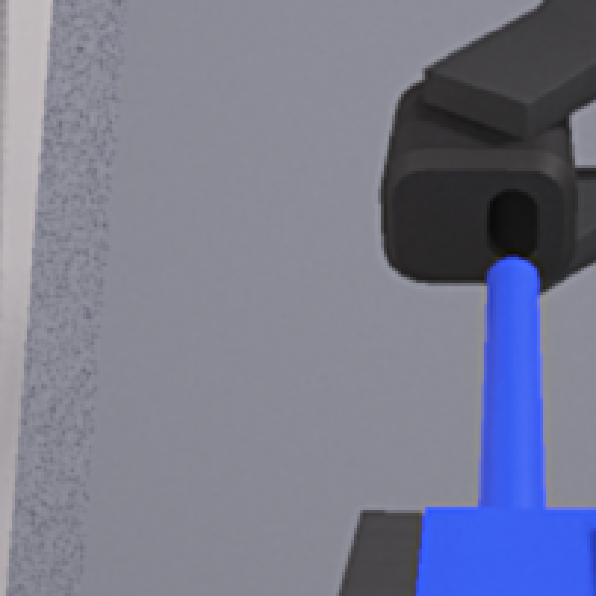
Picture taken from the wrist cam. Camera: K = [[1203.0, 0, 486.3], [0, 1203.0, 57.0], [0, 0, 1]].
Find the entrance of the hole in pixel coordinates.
(512, 227)

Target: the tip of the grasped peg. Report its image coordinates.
(512, 293)

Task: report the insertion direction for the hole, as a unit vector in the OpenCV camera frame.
[0.02, -0.39, 0.92]

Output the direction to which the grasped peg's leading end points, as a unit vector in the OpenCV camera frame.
[0.02, -0.39, 0.92]

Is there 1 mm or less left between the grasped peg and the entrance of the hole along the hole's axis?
no

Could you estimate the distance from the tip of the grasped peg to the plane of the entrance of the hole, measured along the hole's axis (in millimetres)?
15

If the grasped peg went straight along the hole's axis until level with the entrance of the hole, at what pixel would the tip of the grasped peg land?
(512, 227)

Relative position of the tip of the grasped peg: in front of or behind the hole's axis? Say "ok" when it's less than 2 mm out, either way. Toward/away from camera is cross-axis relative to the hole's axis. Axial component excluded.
ok

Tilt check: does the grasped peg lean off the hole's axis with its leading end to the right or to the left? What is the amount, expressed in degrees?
0°
